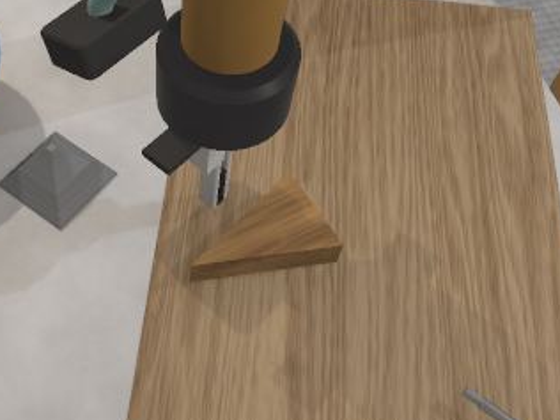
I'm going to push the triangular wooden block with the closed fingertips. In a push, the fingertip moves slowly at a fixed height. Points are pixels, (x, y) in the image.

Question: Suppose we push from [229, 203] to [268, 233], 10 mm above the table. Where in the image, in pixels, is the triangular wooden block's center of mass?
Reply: [273, 235]

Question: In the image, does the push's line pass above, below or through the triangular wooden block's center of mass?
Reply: Through it

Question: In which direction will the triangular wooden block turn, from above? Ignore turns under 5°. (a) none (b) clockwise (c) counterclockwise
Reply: a
